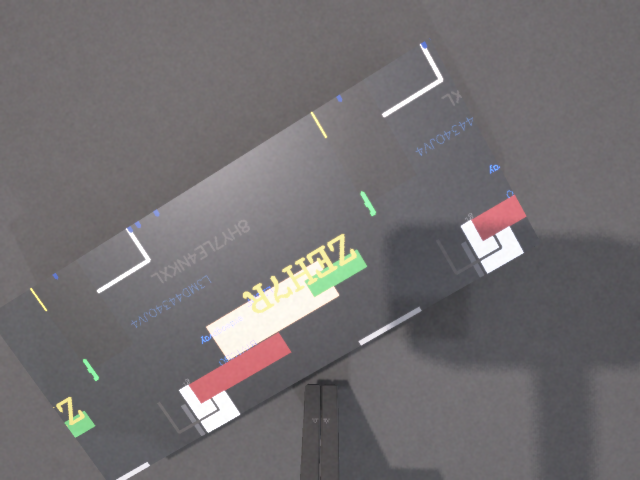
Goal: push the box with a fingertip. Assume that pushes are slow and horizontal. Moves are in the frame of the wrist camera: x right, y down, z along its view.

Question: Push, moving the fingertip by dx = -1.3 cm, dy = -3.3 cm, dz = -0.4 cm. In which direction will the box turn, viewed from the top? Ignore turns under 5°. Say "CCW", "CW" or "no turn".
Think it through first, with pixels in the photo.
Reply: The push goes from (321, 398) to (277, 290).
In the photo, it goes mostly up.
The center of mass is at (264, 271). Projected to the push's height, it's at (267, 266).
The push's line passes through the center of mass.
Pushing up, through the center of mass, slides it with almost no turn.
Answer: no turn
